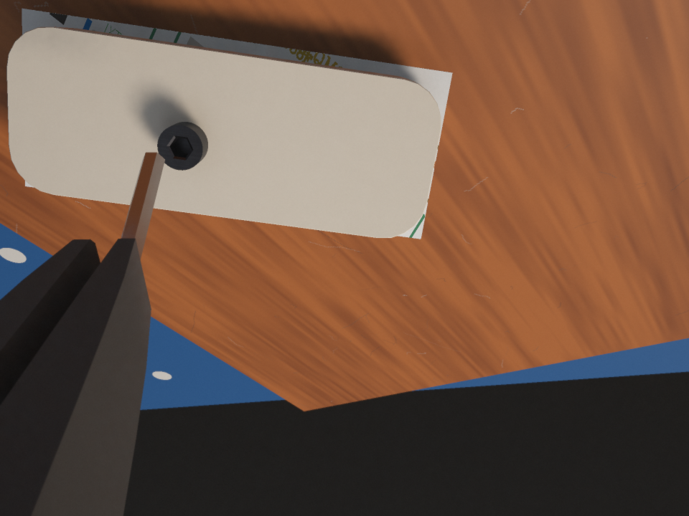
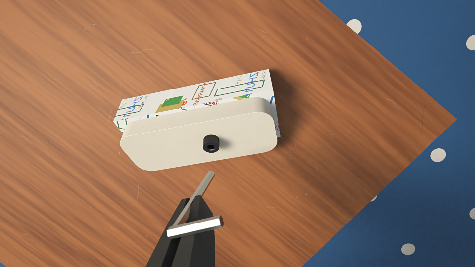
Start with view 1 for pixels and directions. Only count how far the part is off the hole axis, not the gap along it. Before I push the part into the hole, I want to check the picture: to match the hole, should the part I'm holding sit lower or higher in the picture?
lower
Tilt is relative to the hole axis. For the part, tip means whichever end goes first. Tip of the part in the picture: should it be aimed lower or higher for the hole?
lower
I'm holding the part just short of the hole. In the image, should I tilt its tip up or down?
Down
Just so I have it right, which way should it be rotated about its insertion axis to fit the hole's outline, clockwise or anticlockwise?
Clockwise
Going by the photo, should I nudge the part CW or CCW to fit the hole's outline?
Nudge it 9.2° CW.
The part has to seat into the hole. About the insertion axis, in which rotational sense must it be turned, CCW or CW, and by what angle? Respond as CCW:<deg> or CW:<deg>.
CW:9.2
